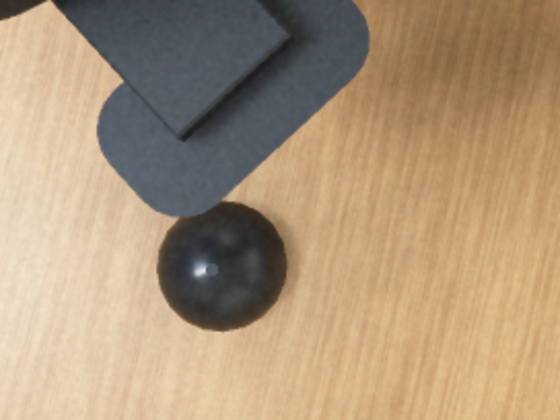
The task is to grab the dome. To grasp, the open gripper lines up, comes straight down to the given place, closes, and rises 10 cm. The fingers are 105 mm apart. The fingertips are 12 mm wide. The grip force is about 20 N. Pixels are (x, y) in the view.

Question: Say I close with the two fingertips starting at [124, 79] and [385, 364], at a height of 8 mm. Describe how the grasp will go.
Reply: It slips out as the fingers close.
